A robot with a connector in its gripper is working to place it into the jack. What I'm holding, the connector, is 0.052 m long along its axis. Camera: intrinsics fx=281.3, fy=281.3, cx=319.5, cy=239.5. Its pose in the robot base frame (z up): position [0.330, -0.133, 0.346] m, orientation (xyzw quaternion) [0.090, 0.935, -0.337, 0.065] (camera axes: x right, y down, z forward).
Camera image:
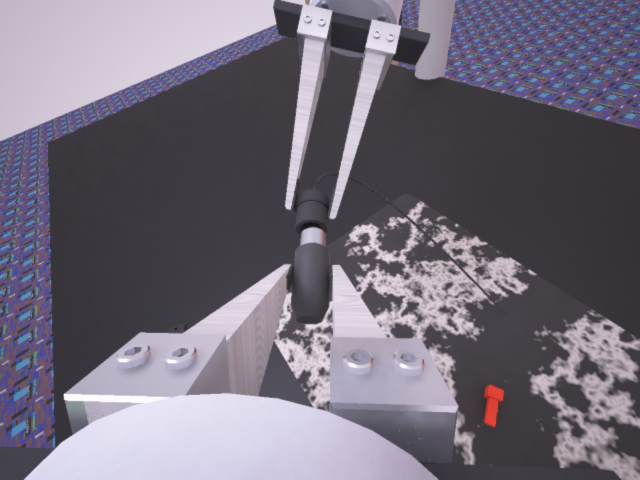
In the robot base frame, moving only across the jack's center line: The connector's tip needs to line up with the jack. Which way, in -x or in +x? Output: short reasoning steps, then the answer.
Move right ≈ -1.4 mm, along [-0.97, 0.13, -0.22]
Move away from the camera ≈ 7.8 mm, along [0.21, -0.10, -0.97]
x: -1.4 × -0.97 + 7.8 × 0.21 = 3.0 mm
Answer: +x

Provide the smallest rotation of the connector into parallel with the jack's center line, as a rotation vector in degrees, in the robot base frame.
[1, 0, 1]

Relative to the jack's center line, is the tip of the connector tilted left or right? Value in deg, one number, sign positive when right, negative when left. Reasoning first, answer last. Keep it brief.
Tip at (313, 232)
50 mm back along its center line: (309, 316)
If it were straight, that would be at (311, 315)
The difference has a component of 2.0 px left
At about 2.07 px/mm, that's 2.0 / 2.07 = 1.0 mm
Its back end leans asin(1.0 / 50) = 1° that way, so its tip points right
Answer: 1

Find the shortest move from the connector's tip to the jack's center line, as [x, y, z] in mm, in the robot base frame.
[3.0, -1.0, -7.3]

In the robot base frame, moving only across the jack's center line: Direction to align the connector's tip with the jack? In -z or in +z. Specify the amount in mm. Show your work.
Move right ≈ -1.4 mm, along [-0.97, 0.13, -0.22]
Move away from the camera ≈ 7.8 mm, along [0.21, -0.10, -0.97]
z: -1.4 × -0.22 + 7.8 × -0.97 = -7.3 mm
Answer: 7.3 mm -z

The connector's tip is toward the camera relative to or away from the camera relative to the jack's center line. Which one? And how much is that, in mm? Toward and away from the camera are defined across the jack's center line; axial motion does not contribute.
7.8 mm toward

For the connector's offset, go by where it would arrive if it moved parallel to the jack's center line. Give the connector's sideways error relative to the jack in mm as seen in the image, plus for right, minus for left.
+1.4 mm

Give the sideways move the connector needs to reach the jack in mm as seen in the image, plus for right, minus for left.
-1.4 mm
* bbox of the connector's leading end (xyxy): [305, 227, 322, 237]
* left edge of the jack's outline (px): (299, 229)
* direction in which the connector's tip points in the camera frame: [0.03, -0.83, 0.56]
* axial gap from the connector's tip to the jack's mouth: 7.8 mm
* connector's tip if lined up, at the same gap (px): (311, 239)
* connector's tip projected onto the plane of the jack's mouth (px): (313, 221)
